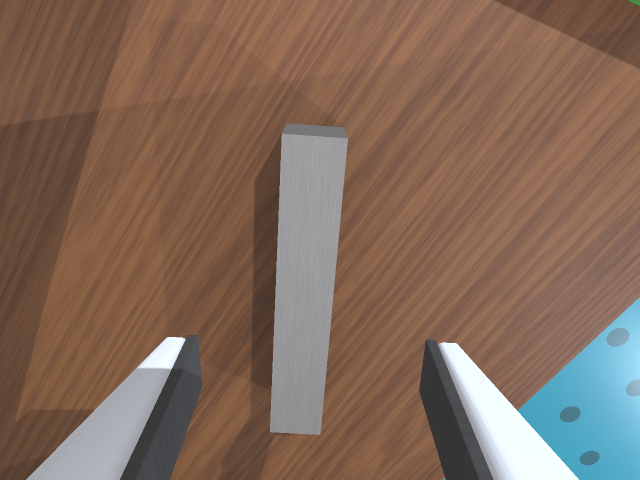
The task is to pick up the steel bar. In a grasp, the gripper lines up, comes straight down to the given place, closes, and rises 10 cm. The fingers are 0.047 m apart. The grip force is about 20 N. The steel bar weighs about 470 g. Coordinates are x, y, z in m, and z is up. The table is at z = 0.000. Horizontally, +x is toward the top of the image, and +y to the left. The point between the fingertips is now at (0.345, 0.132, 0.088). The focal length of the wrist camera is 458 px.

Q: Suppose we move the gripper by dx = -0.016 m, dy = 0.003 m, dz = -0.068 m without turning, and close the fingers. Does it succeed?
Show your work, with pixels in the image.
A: Open fingertips: (242, 282) and (371, 285)
Their height above the table: 0.020 m
Way in: clear.
The fingers overlap it by 0.004 m from their tips.
Width at the pads: 0.021 m
Once gripped, the pads press on it head-on.
Weight: about 470 g
Center of mass: (304, 289), 0.007 m horizontally from the middle of where it's gripped
The pads can hold that.
Answer: Yes
